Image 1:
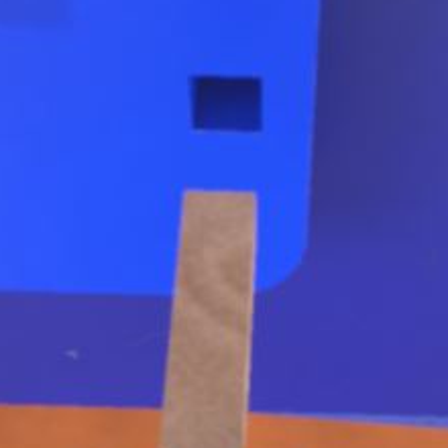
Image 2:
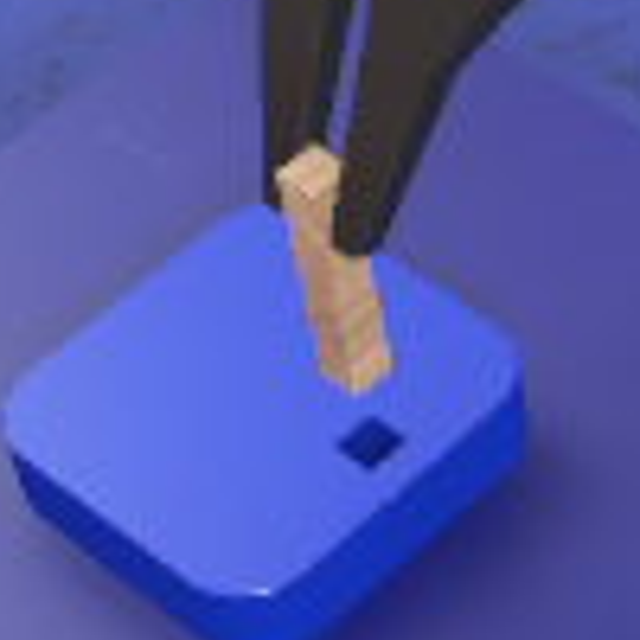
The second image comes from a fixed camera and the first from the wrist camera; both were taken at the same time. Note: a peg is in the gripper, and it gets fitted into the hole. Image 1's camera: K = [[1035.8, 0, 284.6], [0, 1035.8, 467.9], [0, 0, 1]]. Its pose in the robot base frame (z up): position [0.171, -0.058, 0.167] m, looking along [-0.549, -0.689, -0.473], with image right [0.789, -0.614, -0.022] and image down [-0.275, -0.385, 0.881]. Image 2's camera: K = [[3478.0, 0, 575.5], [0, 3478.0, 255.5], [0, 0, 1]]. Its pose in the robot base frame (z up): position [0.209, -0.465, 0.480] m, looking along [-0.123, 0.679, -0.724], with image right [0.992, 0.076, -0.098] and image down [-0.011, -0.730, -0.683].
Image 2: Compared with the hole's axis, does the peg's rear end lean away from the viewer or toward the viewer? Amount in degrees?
0°
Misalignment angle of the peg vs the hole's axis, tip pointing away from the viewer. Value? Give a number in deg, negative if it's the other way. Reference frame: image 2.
0
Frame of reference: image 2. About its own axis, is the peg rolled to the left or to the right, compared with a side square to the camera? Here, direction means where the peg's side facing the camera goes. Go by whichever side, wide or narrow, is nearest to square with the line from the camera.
right
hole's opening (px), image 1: (225, 105)
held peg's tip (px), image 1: (221, 216)
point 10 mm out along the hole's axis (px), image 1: (221, 168)
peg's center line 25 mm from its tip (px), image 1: (206, 409)
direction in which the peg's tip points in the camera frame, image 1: [0.03, -0.88, 0.48]
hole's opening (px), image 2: (370, 442)
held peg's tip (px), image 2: (356, 371)
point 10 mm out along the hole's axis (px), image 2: (361, 400)
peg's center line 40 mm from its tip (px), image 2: (316, 186)
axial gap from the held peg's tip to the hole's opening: 17.0 mm
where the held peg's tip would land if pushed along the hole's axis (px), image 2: (372, 443)
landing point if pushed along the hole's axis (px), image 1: (228, 105)
